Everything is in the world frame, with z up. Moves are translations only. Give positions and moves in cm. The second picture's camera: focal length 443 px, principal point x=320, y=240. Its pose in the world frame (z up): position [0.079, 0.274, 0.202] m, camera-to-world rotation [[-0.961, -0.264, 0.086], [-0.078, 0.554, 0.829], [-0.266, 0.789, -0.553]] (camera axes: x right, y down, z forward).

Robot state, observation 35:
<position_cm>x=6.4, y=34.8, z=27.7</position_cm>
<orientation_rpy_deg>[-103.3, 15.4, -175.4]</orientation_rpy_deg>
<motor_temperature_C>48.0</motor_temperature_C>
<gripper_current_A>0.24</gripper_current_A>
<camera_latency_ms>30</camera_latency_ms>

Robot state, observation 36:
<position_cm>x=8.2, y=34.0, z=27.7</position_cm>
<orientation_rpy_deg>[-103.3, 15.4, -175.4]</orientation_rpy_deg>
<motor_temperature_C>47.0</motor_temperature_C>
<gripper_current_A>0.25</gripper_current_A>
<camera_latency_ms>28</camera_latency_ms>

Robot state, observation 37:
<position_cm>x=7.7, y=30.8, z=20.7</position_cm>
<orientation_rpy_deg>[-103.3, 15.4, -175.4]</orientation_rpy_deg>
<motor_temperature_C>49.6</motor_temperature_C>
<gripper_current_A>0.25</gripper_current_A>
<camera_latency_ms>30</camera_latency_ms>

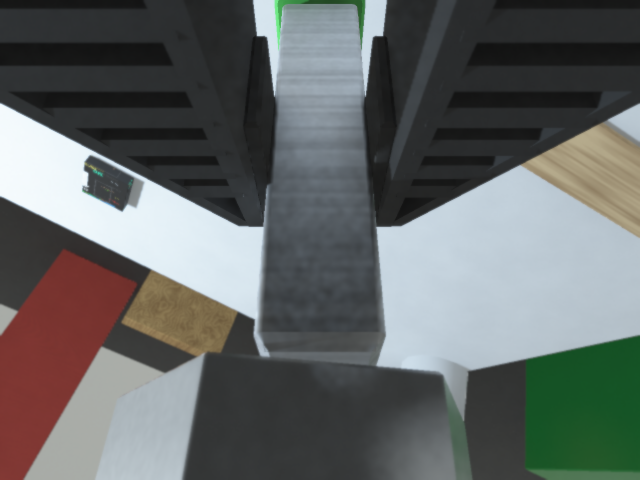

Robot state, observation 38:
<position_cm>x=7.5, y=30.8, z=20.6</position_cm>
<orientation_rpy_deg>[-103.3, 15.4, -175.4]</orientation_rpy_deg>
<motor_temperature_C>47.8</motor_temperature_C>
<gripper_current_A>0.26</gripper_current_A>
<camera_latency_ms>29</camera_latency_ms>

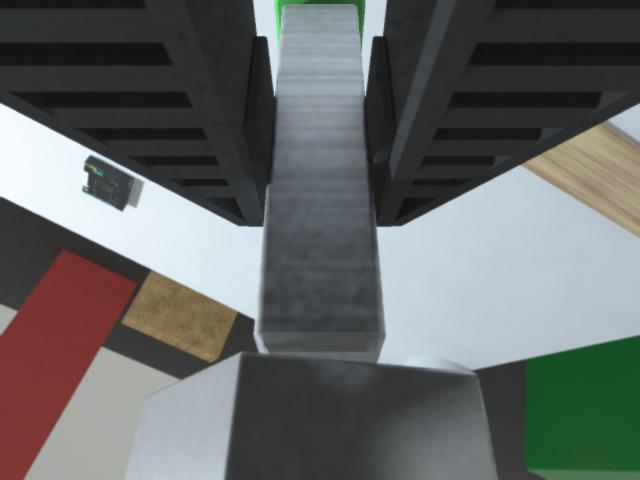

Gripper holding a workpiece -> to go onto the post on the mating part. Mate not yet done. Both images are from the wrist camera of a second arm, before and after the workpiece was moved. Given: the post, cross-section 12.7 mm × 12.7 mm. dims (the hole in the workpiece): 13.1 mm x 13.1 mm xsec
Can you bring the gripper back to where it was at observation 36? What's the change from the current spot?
x=0.7, y=3.2, z=7.1

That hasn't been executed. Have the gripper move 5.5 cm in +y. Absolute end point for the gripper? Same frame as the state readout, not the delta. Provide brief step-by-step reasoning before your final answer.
Now at x=7.5, y=30.8, z=20.6
Move by x=0.0, y=5.5, z=0.0
x: 7.5 + 0.0 = 7.5
y: 30.8 + 5.5 = 36.3
z: 20.6 + 0.0 = 20.6
So: x=7.5, y=36.3, z=20.6

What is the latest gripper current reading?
0.26 A
